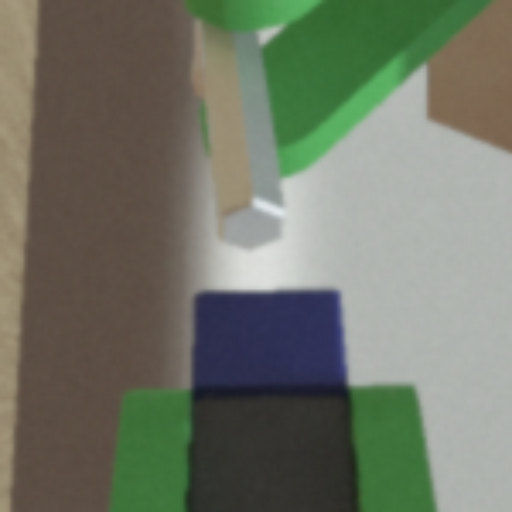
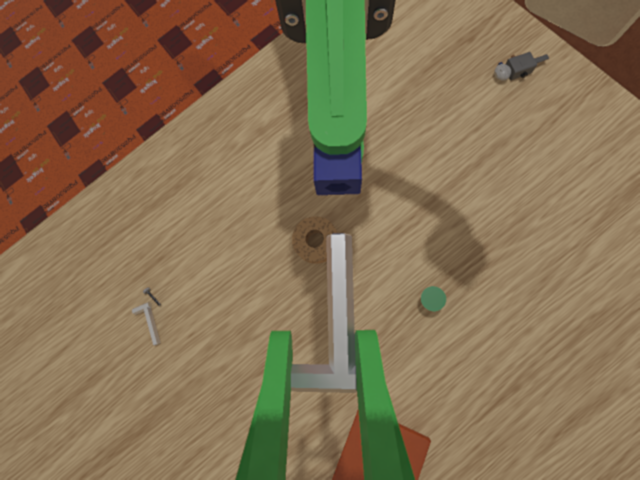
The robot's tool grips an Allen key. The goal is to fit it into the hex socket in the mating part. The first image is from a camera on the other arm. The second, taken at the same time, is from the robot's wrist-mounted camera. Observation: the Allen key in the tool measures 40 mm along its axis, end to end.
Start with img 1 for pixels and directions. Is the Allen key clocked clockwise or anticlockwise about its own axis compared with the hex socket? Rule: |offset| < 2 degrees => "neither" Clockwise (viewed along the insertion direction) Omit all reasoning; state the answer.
Anticlockwise

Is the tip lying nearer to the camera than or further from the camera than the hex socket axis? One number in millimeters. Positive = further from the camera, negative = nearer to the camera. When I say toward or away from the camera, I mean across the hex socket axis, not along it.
0.0
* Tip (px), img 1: (251, 228)
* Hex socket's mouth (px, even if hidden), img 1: (268, 341)
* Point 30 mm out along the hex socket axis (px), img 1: (262, 106)
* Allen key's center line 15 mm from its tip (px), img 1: (238, 120)
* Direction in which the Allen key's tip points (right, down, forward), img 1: [0.08, 0.63, -0.77]
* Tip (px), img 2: (339, 235)
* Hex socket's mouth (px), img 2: (338, 187)
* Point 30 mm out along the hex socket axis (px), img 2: (340, 299)
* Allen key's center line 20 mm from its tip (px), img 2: (340, 311)
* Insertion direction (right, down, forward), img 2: [-0.01, -0.98, 0.22]
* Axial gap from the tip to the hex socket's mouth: 13.0 mm
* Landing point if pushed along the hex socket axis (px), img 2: (338, 189)
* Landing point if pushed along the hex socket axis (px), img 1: (253, 342)
